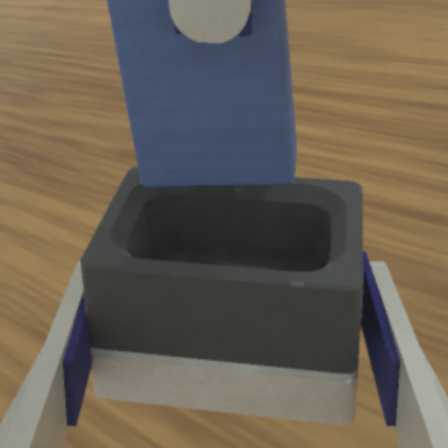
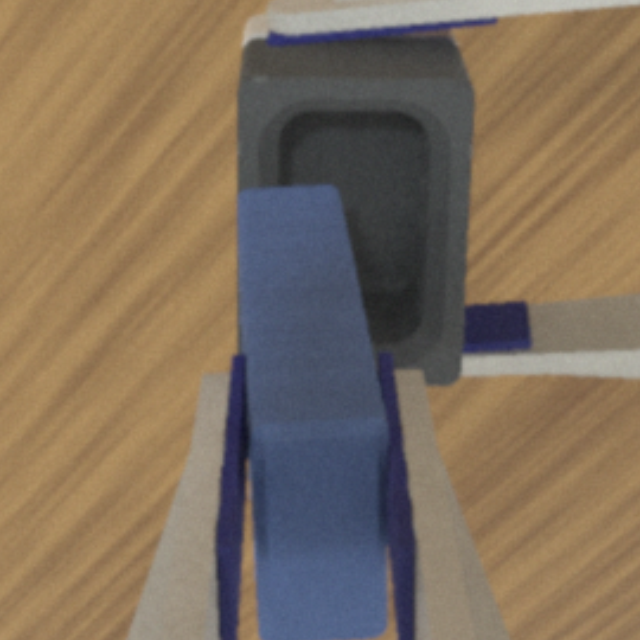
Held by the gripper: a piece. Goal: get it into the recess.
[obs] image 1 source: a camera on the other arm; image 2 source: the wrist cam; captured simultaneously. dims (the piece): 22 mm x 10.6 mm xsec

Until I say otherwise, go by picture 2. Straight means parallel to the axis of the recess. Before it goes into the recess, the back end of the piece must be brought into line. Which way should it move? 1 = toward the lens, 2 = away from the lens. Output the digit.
1
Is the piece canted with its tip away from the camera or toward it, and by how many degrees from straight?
Tip toward the camera, 5°
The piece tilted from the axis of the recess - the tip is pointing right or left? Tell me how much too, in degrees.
left, 4 deg
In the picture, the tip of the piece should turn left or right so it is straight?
right
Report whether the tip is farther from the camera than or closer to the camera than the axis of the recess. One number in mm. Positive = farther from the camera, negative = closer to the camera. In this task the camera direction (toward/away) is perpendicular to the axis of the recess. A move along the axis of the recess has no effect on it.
2
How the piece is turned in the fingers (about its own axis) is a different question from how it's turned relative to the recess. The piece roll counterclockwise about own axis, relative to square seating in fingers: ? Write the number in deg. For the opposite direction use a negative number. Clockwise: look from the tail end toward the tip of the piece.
0
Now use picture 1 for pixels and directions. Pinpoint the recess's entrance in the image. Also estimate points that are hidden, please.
(230, 218)
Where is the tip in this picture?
(221, 168)
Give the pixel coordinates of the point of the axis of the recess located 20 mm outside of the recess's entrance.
(228, 89)
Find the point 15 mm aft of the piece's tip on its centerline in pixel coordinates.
(209, 78)
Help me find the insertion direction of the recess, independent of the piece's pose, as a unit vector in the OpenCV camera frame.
[0.02, 0.93, 0.37]
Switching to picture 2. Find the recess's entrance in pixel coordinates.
(352, 238)
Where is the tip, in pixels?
(289, 275)
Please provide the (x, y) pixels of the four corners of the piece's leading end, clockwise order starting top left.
(245, 192), (329, 188), (331, 353), (250, 357)
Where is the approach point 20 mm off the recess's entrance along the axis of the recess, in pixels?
(361, 334)
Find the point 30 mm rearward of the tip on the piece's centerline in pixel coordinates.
(313, 466)
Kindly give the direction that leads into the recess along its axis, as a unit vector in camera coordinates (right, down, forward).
[0.01, -0.27, 0.96]
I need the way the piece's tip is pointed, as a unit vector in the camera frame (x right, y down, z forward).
[-0.06, -0.34, 0.94]
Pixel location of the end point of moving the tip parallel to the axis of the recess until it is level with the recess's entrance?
(289, 257)
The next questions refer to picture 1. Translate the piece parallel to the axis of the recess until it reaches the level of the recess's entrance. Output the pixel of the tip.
(221, 191)
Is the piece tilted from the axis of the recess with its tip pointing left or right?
right
